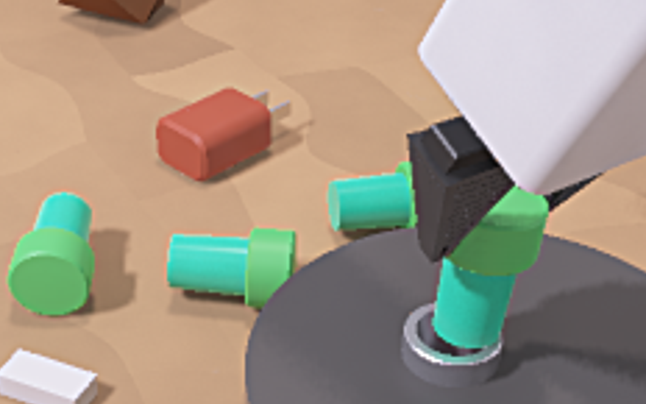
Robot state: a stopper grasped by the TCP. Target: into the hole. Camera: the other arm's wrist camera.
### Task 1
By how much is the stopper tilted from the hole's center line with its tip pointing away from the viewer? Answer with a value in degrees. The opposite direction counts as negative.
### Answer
-1
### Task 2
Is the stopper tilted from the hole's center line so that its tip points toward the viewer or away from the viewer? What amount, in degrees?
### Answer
Toward, 1°
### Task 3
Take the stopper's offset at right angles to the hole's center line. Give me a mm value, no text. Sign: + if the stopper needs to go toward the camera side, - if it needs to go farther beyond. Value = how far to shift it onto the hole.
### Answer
2.1
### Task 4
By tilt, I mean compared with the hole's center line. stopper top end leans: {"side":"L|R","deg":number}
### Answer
{"side":"R","deg":3}
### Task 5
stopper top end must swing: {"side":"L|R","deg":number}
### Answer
{"side":"L","deg":3}
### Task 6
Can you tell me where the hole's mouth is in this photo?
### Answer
(453, 331)
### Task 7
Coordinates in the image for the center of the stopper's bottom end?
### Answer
(466, 326)
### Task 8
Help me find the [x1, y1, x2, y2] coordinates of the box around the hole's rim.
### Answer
[416, 308, 491, 356]
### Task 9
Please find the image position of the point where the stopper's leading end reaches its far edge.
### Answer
(469, 306)
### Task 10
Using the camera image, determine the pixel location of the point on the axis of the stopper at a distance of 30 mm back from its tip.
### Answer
(487, 236)
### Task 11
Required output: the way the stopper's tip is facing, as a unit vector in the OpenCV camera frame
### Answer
[-0.10, 0.80, 0.59]
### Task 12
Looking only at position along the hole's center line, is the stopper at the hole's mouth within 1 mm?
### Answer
Yes
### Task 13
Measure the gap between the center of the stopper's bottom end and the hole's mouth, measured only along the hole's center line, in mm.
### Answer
0.7 mm
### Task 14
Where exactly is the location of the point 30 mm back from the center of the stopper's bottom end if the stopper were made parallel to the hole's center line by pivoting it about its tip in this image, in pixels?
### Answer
(480, 237)
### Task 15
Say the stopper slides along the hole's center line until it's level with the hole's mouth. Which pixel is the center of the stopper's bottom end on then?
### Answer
(466, 328)
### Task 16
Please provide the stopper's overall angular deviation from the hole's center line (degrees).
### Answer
4°
